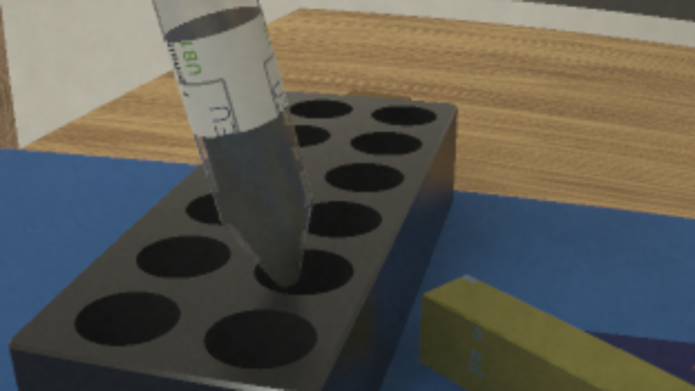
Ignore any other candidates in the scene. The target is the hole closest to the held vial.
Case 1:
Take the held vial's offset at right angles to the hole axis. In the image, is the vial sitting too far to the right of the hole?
No

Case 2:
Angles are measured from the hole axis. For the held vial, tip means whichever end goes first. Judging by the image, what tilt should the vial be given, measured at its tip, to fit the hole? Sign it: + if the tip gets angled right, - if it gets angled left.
-12.8°

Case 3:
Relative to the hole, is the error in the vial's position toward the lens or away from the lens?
Toward the lens

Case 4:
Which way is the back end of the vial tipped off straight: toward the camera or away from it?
The back end is tipped toward the camera.

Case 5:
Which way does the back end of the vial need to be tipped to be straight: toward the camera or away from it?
The back end needs to be tipped away from the camera.
